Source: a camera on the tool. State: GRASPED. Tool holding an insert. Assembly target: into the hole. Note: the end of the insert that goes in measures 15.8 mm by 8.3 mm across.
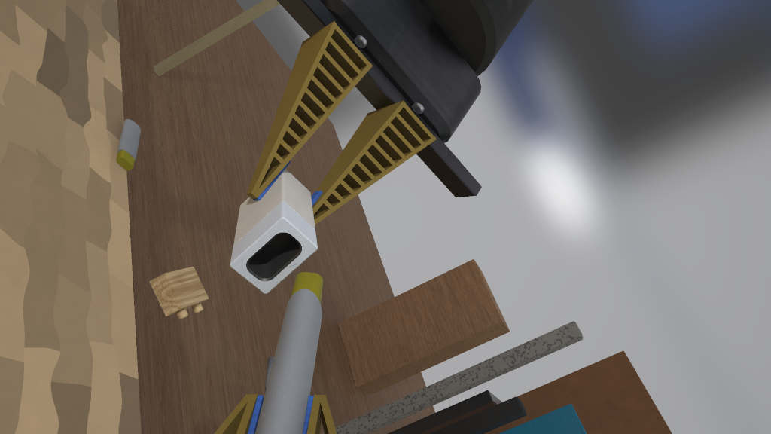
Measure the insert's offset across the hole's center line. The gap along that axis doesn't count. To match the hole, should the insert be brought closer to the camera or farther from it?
Closer

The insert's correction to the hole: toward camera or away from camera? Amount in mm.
Toward camera, 10.6 mm.

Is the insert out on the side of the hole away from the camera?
Yes

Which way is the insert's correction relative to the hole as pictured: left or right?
Left

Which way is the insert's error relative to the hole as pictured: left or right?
Right

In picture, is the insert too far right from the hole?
Yes

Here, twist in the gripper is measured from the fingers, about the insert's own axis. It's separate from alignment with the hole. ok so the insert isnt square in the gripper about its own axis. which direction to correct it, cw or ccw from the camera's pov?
ccw

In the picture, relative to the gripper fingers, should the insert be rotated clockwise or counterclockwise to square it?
It should be rotated counterclockwise.

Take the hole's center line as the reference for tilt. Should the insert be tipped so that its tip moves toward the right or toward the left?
Its tip should move toward the left.

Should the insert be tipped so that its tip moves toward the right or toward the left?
Its tip should move toward the left.

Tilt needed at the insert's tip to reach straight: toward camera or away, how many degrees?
Away, 5°

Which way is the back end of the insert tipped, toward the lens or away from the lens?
Away from the lens

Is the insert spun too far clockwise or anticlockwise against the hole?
anticlockwise

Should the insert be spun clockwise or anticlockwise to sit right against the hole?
clockwise

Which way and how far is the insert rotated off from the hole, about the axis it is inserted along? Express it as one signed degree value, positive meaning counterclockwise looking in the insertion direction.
+42°
